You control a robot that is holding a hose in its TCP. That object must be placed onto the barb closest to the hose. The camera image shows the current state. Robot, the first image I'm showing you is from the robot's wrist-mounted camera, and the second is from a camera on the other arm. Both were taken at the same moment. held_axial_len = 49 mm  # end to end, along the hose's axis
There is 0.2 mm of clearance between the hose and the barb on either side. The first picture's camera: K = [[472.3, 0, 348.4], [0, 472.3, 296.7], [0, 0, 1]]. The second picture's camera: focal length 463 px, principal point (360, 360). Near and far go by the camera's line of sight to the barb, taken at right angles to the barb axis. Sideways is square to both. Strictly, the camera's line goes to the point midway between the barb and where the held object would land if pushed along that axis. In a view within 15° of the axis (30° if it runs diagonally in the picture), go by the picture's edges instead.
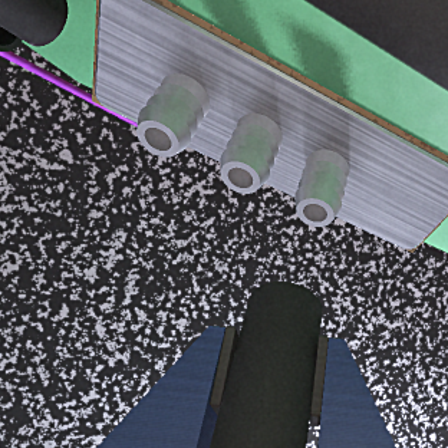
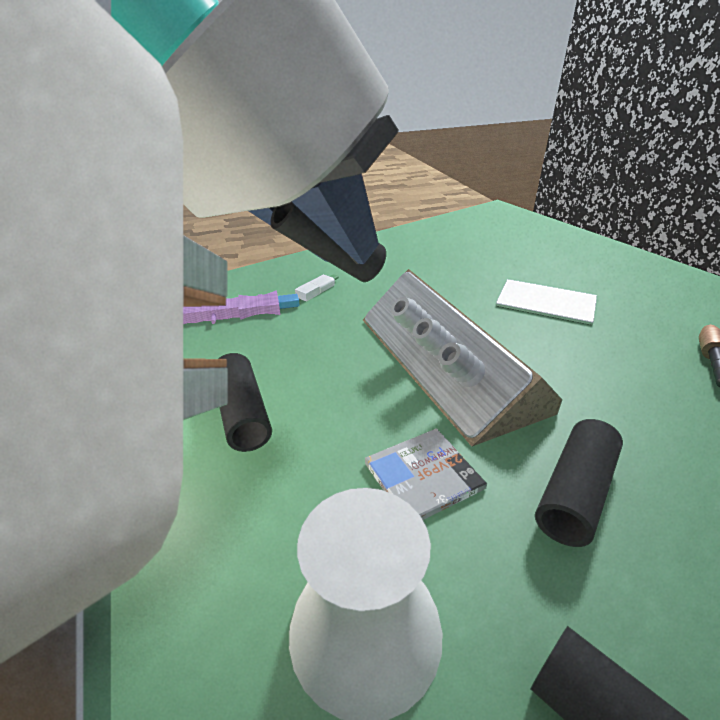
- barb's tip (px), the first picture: (315, 213)
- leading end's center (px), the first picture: (285, 306)
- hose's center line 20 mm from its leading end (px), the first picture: (273, 370)
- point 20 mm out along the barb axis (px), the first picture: (300, 264)
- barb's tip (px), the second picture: (399, 306)
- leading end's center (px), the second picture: (371, 263)
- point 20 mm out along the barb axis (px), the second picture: (376, 285)
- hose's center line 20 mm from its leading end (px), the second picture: (339, 242)
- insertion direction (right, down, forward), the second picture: [0.63, 0.42, 0.65]
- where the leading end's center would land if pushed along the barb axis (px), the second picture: (407, 296)
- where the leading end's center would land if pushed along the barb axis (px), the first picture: (308, 226)
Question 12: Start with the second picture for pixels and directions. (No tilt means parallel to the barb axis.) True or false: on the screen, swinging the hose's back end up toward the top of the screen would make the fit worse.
False
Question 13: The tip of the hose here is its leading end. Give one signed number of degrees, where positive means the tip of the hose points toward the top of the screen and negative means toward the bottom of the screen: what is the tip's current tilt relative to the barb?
8
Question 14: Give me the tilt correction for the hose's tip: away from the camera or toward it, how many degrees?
Away from the camera, 2°
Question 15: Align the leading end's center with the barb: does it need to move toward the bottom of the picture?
yes
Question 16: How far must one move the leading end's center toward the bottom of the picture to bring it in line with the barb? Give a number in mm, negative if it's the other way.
6
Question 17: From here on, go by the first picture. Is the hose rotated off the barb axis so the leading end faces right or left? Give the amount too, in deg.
4 degrees left
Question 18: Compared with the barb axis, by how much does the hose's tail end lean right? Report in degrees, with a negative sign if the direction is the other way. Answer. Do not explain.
4
